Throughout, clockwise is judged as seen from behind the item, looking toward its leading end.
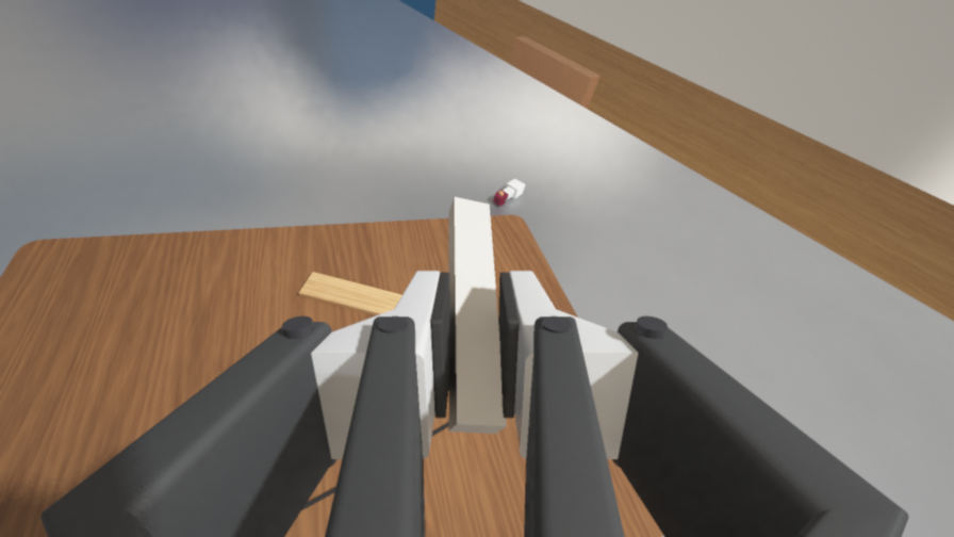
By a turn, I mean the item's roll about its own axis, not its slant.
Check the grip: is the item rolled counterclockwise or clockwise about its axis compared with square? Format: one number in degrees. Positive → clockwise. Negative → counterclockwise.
+19
